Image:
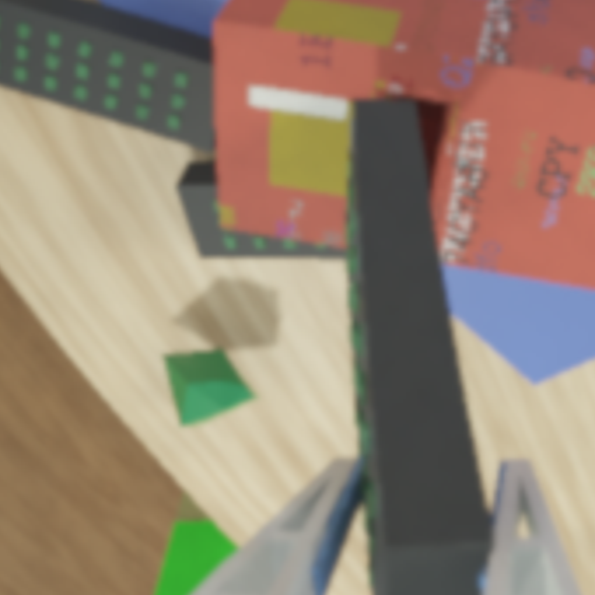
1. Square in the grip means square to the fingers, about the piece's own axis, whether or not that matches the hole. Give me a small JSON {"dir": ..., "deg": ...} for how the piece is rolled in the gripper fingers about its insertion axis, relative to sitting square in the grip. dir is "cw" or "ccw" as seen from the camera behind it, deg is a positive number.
{"dir": "cw", "deg": 10.9}
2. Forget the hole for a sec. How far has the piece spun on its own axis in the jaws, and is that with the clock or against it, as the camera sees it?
10.9 degrees with the clock
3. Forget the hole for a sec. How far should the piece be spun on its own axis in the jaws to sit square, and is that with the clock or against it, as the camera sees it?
10.9 degrees against the clock
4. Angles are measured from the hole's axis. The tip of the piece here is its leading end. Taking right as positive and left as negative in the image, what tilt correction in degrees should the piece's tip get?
10.9°
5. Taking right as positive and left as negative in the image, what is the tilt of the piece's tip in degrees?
-10.9°
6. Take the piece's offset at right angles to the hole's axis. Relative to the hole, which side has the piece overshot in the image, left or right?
Left
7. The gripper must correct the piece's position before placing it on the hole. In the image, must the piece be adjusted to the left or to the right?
To the right
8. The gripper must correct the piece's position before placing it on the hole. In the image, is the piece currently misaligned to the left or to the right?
To the left
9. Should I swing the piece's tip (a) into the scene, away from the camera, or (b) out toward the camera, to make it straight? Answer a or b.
b
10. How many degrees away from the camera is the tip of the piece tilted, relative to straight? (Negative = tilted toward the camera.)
10.3°
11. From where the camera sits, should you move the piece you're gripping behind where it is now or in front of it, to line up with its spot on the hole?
Behind
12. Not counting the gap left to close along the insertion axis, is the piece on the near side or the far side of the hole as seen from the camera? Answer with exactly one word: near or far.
near
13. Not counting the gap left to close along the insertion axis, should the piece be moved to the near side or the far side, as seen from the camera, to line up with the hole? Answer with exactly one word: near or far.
far
